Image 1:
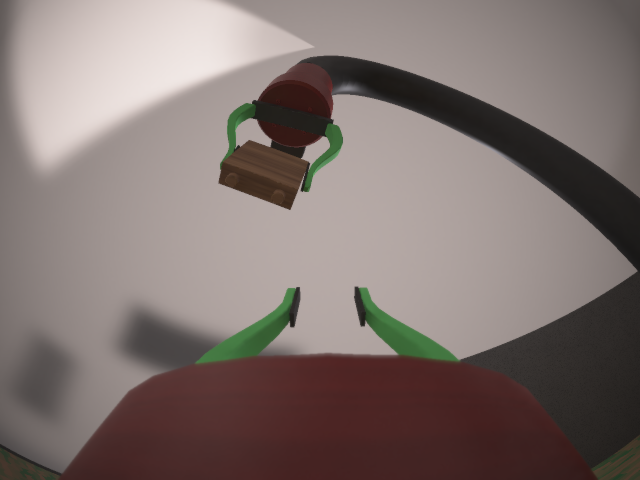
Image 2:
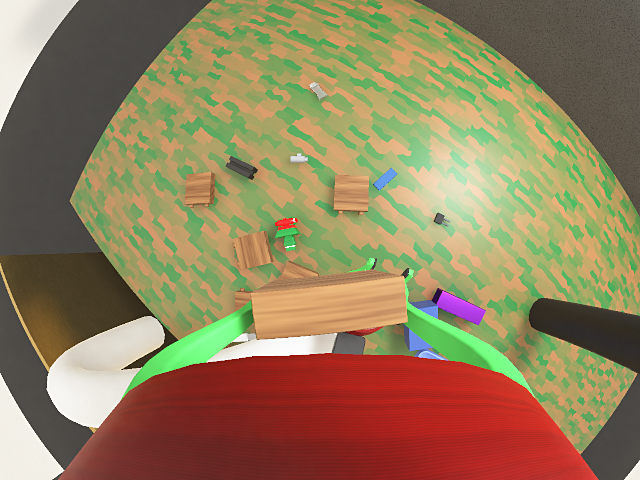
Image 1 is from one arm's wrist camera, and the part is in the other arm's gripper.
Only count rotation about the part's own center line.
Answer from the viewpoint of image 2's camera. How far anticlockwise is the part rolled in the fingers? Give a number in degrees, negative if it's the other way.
+5.6

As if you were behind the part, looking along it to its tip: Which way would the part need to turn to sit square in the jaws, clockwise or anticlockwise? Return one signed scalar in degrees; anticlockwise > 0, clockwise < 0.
-5.6

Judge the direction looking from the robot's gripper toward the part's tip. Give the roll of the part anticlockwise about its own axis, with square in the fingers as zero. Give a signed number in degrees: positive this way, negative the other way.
+5.6

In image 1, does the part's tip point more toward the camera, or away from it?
toward

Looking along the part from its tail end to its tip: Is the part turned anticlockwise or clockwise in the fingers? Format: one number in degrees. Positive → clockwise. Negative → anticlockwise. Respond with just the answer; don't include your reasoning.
-5.6
